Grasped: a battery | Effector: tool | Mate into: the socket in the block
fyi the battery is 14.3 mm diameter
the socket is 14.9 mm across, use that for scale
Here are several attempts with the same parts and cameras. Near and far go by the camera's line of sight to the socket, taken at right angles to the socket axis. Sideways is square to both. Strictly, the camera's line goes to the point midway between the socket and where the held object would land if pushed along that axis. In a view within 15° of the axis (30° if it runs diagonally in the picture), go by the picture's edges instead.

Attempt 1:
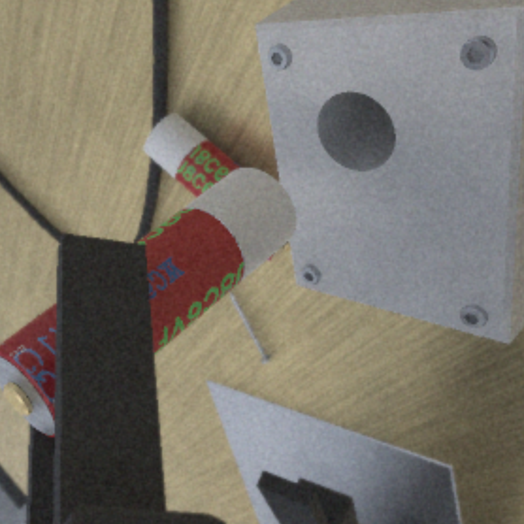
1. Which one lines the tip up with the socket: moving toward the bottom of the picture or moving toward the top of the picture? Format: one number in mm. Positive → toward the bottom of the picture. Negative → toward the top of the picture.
0.2
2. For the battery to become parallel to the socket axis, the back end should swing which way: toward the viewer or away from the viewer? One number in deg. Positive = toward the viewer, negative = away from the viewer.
0
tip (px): (259, 206)
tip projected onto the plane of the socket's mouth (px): (353, 132)
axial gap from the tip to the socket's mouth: 26.5 mm

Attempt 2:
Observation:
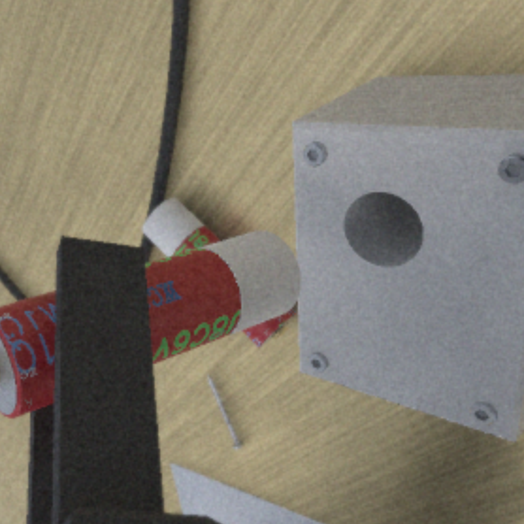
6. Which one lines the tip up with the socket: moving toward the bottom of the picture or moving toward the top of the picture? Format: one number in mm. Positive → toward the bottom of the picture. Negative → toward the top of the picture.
6.0
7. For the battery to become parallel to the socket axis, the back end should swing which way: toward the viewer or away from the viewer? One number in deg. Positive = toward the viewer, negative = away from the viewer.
1
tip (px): (267, 273)
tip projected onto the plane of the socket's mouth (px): (359, 206)
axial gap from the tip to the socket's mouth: 30.3 mm

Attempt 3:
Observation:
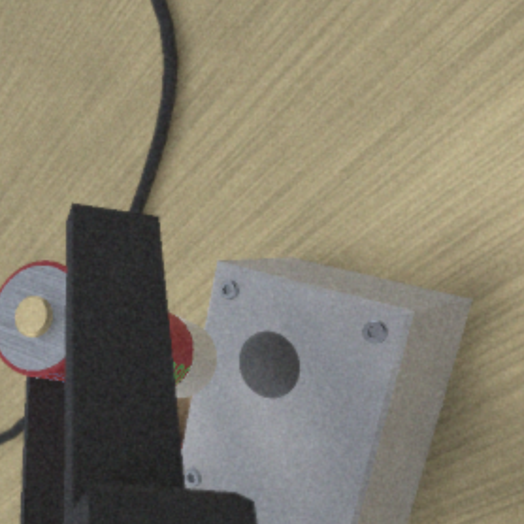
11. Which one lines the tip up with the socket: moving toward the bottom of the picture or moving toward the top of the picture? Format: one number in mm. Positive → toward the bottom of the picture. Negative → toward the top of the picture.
5.0
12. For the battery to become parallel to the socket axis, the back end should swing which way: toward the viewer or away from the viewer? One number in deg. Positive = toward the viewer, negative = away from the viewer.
-20
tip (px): (180, 359)
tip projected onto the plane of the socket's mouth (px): (269, 341)
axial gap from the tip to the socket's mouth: 31.7 mm

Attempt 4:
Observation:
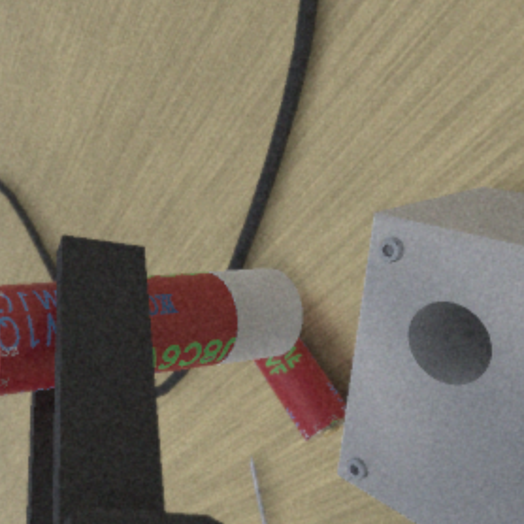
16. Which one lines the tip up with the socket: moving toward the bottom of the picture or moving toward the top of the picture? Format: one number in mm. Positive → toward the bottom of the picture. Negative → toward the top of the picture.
14.6
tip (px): (270, 312)
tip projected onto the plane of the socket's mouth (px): (389, 275)
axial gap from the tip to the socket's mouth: 29.9 mm

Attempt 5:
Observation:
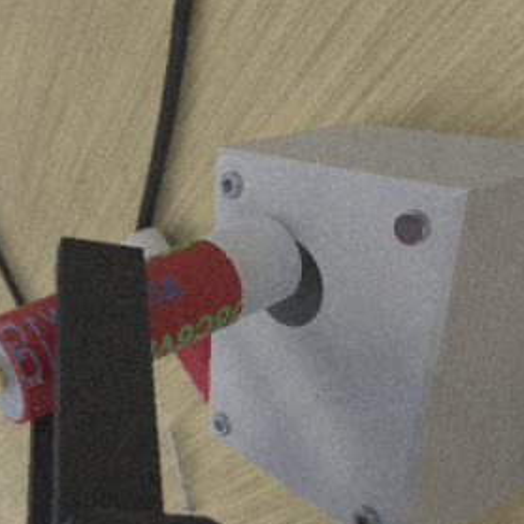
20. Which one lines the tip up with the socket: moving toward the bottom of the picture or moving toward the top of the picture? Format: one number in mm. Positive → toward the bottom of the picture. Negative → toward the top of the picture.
4.6
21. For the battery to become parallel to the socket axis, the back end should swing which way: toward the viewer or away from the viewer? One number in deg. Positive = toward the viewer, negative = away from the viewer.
-1
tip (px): (267, 258)
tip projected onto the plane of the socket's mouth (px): (271, 257)
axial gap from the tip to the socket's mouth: 0.8 mm

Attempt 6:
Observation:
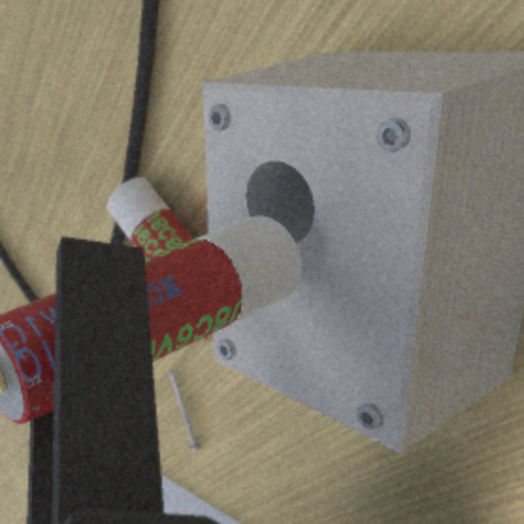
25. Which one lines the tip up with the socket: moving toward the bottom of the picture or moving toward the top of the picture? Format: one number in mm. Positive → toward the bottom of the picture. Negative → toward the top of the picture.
-7.6
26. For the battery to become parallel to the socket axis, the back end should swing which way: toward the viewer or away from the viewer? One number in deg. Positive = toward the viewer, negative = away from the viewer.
0
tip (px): (267, 258)
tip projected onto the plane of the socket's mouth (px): (305, 241)
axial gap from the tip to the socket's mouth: 9.2 mm

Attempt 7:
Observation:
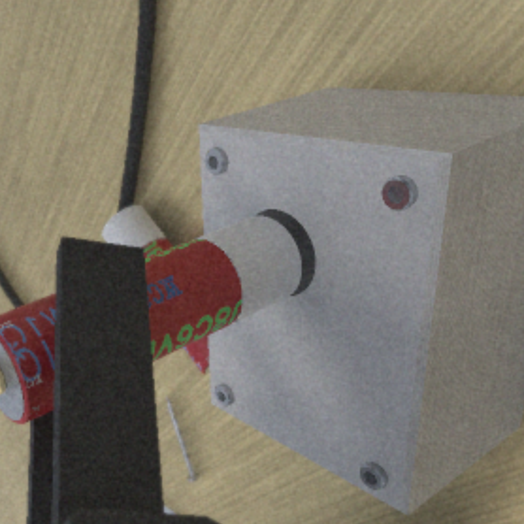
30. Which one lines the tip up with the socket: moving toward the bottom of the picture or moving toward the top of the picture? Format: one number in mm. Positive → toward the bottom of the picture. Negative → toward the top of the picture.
0.0
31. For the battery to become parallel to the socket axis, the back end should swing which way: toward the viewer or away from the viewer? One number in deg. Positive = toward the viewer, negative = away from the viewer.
0
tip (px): (267, 258)
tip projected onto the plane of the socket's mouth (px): (278, 253)
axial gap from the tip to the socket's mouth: 2.5 mm
